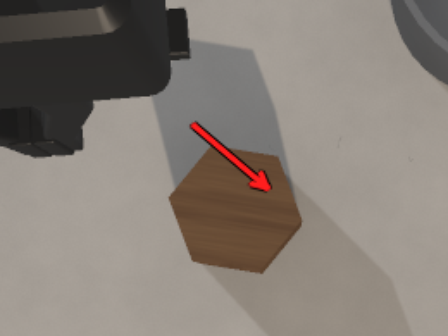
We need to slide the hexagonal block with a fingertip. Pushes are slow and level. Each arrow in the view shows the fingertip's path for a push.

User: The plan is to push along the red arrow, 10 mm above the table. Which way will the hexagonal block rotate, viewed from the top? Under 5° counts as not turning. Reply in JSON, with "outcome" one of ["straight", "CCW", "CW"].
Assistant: {"outcome": "CW"}
